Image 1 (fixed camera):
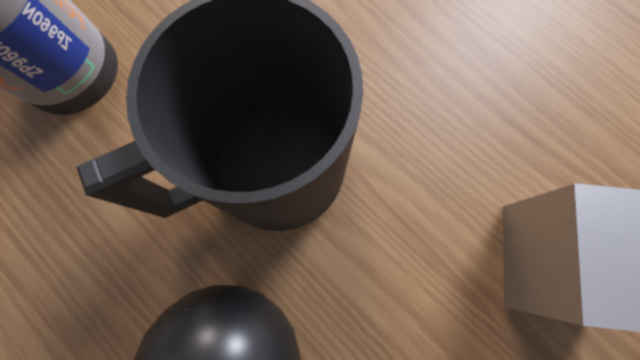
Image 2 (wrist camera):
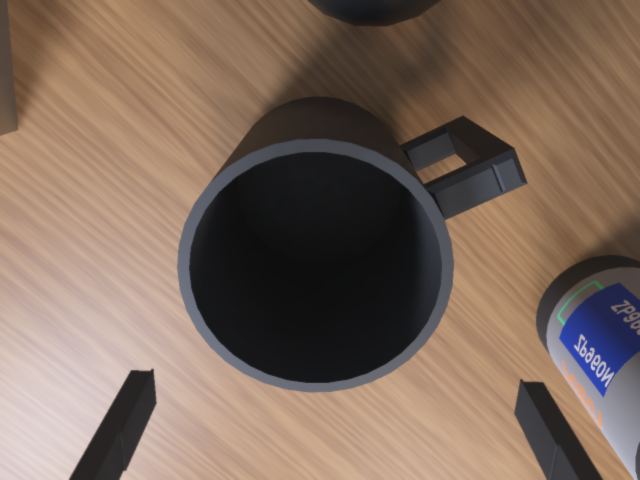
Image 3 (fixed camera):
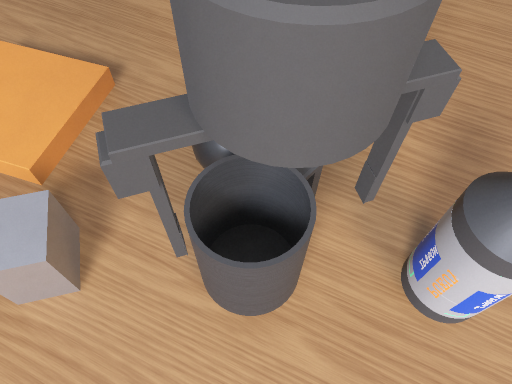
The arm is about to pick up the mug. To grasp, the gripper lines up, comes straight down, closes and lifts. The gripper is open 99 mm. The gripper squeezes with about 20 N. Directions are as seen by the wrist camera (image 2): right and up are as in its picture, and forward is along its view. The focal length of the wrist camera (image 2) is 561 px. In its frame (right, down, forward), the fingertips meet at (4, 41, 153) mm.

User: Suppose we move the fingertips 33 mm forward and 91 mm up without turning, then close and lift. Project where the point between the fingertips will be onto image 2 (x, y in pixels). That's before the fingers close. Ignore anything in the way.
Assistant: (332, 89)

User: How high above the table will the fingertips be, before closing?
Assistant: 59 mm

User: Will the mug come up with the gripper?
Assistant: No

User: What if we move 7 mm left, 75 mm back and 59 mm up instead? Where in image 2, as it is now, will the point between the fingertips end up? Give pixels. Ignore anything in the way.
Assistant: (305, 111)

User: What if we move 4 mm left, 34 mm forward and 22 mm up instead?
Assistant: (322, 296)
